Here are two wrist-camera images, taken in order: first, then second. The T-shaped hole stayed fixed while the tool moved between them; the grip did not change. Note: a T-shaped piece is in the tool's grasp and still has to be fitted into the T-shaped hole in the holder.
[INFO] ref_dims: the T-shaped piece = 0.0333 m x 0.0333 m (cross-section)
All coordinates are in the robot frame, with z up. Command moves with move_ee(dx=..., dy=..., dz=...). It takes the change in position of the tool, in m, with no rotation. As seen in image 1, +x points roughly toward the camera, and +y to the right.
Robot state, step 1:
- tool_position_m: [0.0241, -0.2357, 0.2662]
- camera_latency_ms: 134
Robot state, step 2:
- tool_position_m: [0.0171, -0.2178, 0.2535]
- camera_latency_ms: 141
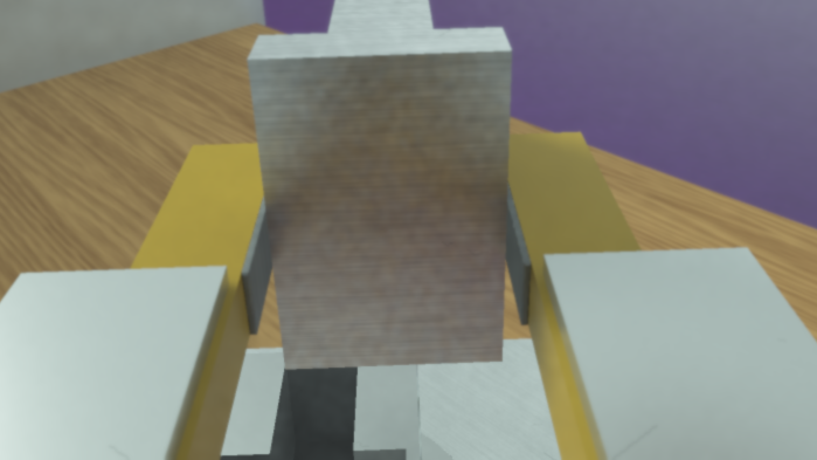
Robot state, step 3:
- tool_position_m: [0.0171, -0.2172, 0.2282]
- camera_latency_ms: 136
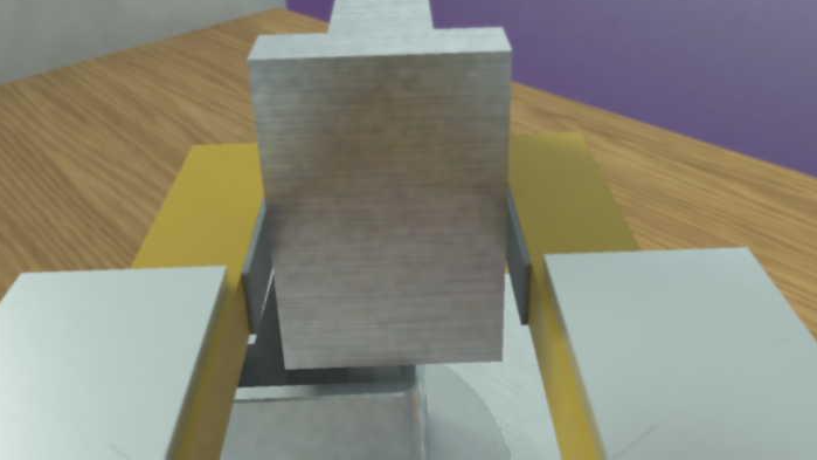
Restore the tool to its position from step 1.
move_ee(dx=0.0070, dy=-0.0185, dz=0.0380)
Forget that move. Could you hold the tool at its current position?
move_ee(dx=0.0000, dy=0.0000, dz=0.0000)
